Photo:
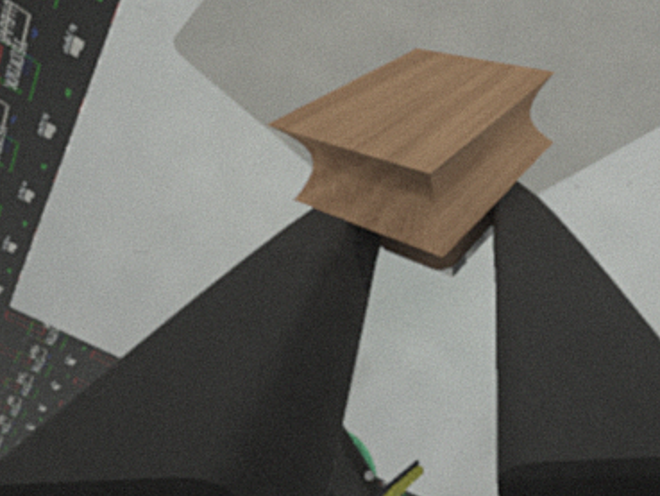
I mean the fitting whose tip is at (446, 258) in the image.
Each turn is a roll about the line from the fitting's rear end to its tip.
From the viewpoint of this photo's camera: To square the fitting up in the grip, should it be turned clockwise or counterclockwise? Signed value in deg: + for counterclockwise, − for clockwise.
31.3
